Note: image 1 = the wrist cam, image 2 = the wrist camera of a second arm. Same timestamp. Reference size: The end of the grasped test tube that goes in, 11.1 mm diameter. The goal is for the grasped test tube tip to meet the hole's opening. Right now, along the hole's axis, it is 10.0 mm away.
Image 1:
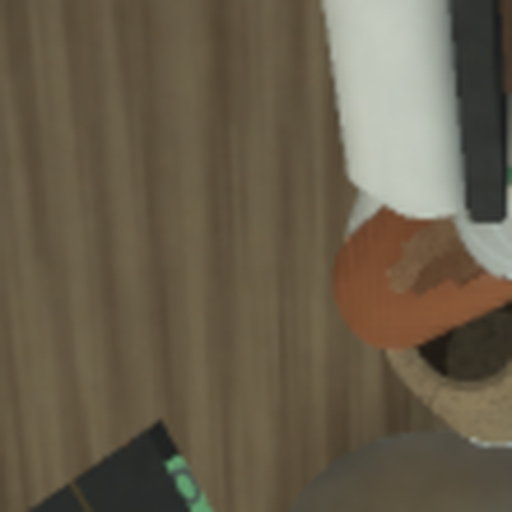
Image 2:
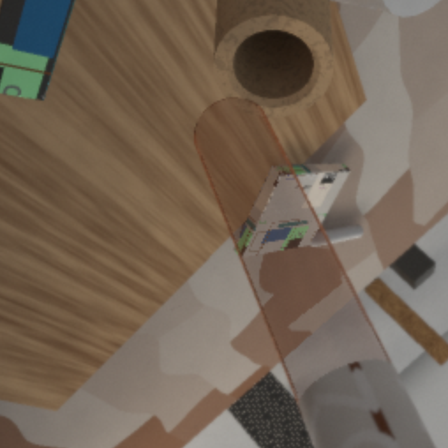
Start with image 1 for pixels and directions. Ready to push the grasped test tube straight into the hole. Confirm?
No. Tilt the grasped test tube's tail end 19.3° left, pivoting on its tip. Shift the grasped test tube 6.5 mm right and 1.0 mm down in the image. Then guide it straight in.
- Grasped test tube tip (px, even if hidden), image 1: [388, 287]
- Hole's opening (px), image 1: [465, 314]
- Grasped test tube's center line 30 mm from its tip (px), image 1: [468, 235]
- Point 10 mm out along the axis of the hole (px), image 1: [456, 299]
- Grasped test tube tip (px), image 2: [229, 128]
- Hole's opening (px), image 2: [273, 70]
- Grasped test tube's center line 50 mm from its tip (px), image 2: [361, 420]
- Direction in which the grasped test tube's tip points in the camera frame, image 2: [-0.31, -0.80, 0.52]
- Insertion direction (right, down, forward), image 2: [0.00, -0.90, 0.44]
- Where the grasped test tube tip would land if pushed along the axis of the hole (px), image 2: [231, 79]
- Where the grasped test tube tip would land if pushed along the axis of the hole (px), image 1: [401, 303]

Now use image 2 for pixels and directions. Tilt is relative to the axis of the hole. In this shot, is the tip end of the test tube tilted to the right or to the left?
It's tilted to the left.

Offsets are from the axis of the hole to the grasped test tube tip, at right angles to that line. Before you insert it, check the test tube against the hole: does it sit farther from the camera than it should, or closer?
Farther
